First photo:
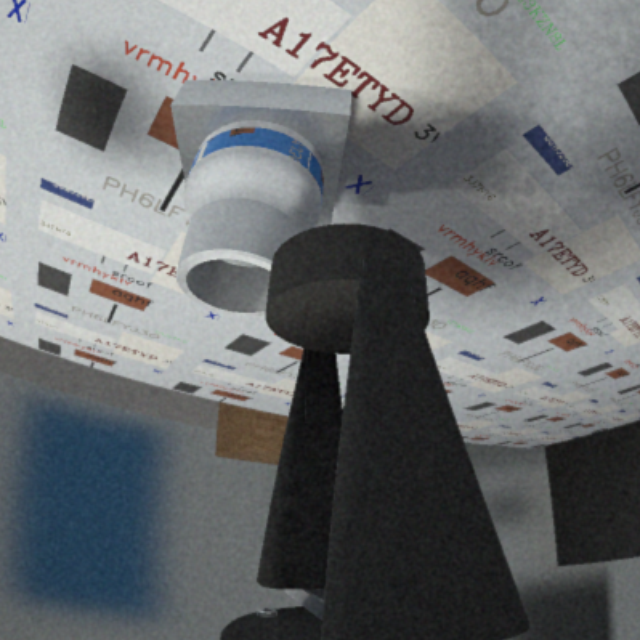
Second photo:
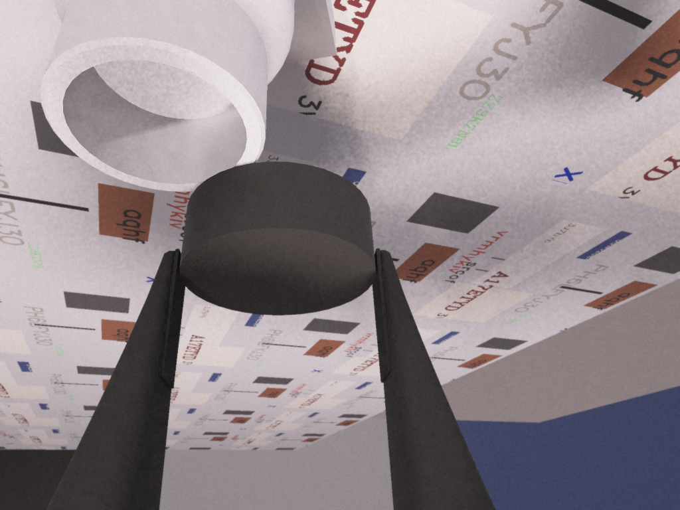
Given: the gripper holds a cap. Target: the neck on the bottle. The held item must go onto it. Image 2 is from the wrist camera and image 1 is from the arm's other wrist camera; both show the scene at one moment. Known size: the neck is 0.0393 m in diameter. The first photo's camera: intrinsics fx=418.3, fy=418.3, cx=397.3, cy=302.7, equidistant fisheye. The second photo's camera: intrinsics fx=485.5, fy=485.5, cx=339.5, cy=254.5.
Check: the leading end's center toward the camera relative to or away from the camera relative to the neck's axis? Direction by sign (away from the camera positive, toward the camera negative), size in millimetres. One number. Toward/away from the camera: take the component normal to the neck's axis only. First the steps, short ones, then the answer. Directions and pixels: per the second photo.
The second photo: leading end at (280, 219), neck at (159, 131)
The first photo: leading end at (348, 272), neck at (235, 288)
Let g be the gap along the axis, d the offset away from the second photo's camera, and s the offset to the right in the second photo
s ≈ 26.3 mm
In the second photo it looks 13.7 mm out along the axis: 0.75 g + 0.65 d - 0.12 s = 13.7
In the first photo it looks 30.6 mm across the axis (right is positive): 0.98 d + 0.21 s = 30.6
Solving: g = 0.3 mm, d = 25.6 mm
So: 25.6
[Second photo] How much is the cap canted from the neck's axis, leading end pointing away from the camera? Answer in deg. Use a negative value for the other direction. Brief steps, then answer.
If it were straight, the cap would be seen about 57° from end-on
It's seen about 57° from end-on
Its rear end leans 57 - 57 = 0°
So: 0
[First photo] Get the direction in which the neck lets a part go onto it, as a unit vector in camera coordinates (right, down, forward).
[-0.05, -0.87, 0.48]
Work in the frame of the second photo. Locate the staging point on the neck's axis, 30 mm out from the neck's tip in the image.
(134, 274)
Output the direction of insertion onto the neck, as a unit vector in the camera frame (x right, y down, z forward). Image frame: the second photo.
[-0.05, -0.87, 0.48]
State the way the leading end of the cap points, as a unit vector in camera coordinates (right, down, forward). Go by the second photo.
[-0.05, -0.87, 0.48]
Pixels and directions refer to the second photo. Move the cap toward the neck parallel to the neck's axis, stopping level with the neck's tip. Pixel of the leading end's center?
(280, 218)
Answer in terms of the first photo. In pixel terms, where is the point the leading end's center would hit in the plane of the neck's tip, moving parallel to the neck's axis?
(348, 271)
